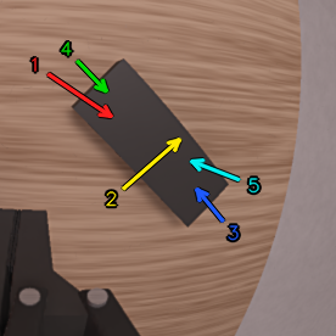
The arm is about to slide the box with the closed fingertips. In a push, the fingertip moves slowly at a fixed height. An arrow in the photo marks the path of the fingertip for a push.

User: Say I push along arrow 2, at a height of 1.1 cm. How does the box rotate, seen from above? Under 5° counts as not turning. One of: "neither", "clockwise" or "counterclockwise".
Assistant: counterclockwise
